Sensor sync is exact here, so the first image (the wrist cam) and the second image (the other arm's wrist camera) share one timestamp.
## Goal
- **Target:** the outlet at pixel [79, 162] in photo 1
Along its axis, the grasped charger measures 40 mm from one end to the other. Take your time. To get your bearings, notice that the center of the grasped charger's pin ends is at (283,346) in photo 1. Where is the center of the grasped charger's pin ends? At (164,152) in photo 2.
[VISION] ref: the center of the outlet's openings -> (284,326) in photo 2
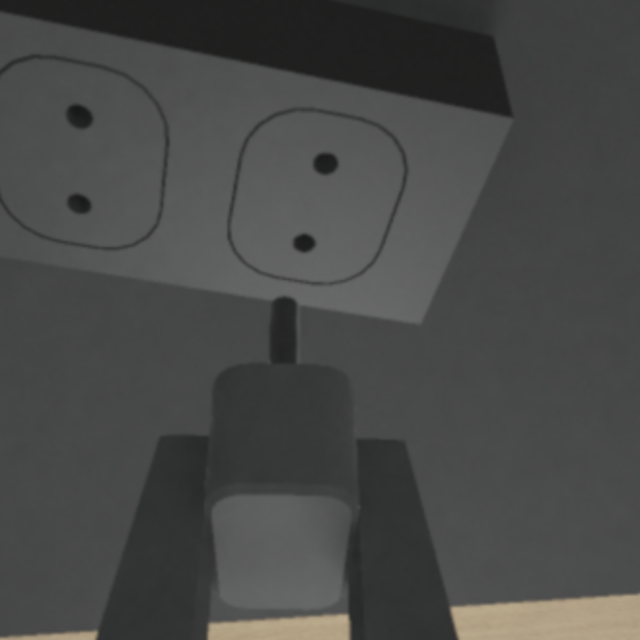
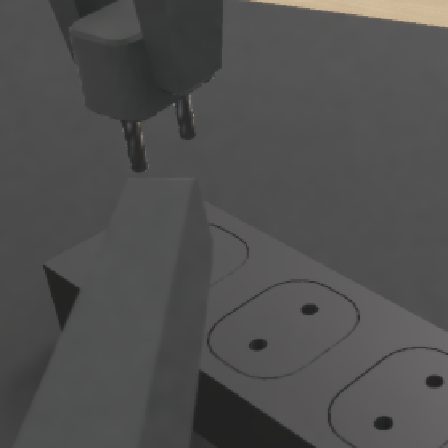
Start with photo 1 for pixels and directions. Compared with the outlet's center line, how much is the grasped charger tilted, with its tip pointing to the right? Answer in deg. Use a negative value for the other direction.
0
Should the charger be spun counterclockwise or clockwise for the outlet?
Clockwise
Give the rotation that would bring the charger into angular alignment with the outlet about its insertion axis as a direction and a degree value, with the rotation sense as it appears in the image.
clockwise 10 deg
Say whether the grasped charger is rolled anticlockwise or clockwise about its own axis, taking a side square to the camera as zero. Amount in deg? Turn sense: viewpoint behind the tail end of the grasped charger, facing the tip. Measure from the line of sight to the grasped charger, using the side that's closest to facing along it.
0°
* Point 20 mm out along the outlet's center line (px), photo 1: (61,232)
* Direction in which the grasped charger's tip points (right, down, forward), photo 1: [0.00, -0.82, 0.57]
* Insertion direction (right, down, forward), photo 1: [0.00, -0.82, 0.57]
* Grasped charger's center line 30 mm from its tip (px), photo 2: (145,49)
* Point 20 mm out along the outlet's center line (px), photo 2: (277,267)
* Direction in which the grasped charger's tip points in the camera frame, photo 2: [0.01, 0.82, 0.58]
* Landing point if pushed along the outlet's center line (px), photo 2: (186,273)
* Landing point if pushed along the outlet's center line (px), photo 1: (286,193)
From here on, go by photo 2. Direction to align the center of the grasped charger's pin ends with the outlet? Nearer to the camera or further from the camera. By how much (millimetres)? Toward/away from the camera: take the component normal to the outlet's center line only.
Nearer, 31 mm
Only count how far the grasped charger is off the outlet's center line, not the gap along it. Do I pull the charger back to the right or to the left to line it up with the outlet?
right
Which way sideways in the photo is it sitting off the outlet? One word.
left
